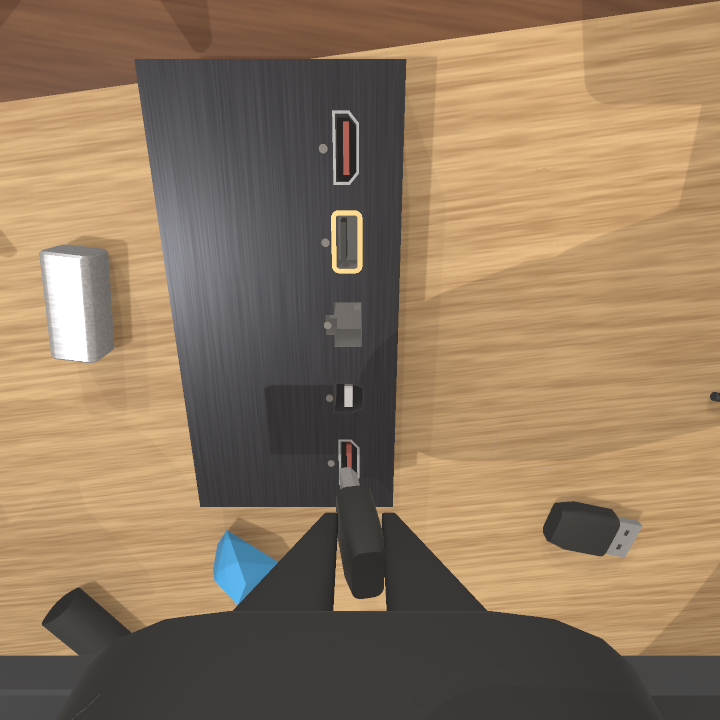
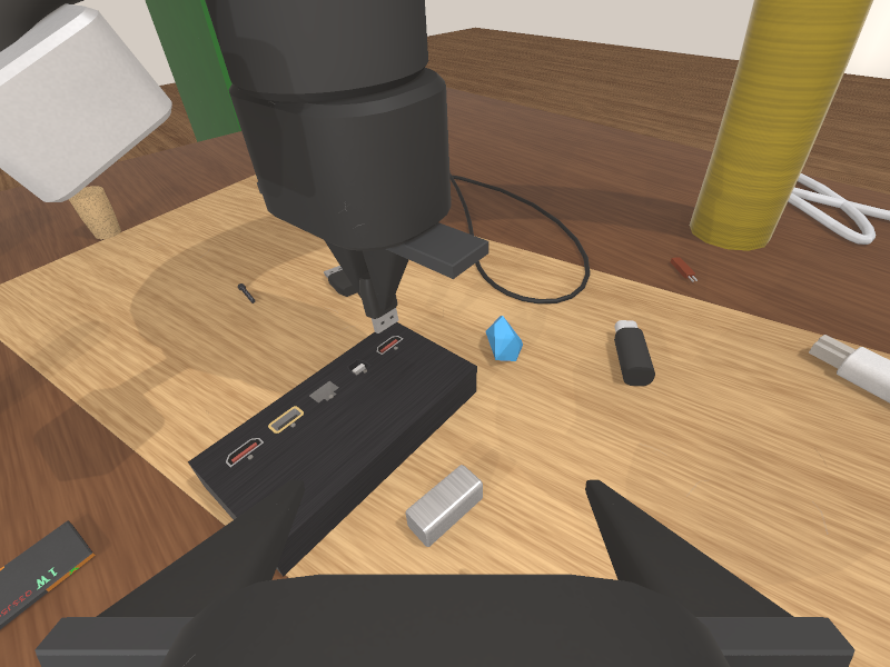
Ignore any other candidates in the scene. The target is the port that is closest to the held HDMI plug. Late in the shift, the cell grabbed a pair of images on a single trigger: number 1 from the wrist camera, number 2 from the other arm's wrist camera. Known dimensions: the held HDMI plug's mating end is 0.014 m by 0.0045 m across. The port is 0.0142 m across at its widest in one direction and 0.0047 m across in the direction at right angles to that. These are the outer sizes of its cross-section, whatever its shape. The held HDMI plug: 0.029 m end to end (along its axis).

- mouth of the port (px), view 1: x=349, y=462
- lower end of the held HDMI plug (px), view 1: x=348, y=488
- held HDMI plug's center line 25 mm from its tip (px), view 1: x=364, y=560
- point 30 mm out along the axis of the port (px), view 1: x=346, y=535
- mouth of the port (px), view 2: x=388, y=344
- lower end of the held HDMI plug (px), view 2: x=385, y=326
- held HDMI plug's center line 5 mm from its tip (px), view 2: x=383, y=317
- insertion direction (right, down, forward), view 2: [0.03, 0.76, 0.65]
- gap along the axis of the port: 12.1 mm
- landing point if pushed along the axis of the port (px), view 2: x=388, y=344
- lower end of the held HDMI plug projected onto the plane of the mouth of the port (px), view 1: x=349, y=462
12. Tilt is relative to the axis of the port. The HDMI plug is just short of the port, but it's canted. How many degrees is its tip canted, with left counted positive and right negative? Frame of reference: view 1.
+9.8°
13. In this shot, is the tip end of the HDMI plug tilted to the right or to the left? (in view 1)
It's tilted to the left.
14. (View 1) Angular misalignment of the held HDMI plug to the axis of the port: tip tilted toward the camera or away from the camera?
toward
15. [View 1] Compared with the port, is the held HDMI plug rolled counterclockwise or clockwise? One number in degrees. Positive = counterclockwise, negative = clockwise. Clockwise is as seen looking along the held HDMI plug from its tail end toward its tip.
0.0
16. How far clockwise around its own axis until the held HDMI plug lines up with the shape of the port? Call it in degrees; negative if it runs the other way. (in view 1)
0.0
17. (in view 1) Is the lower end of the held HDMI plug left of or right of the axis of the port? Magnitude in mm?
0.0 mm
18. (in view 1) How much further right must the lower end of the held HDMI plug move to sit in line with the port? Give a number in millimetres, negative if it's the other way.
0.0
